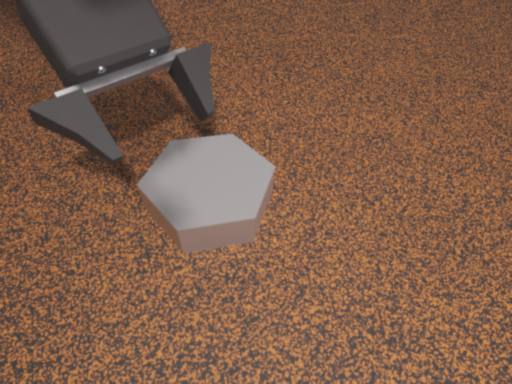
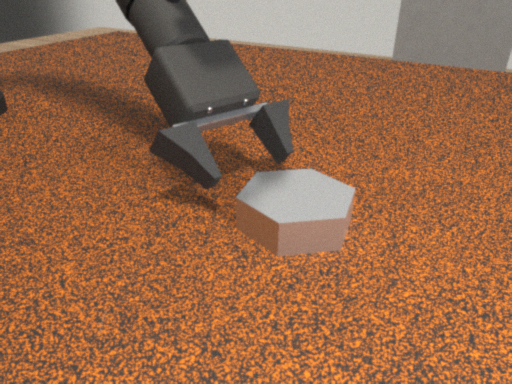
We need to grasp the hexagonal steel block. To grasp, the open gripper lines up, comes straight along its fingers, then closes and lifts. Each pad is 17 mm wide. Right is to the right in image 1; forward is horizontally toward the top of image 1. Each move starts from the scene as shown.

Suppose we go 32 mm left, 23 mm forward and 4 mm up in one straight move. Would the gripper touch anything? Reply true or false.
false

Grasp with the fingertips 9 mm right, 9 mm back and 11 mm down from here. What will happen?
It slips out as the fingers close.

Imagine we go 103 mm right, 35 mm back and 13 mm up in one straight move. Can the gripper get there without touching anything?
No.
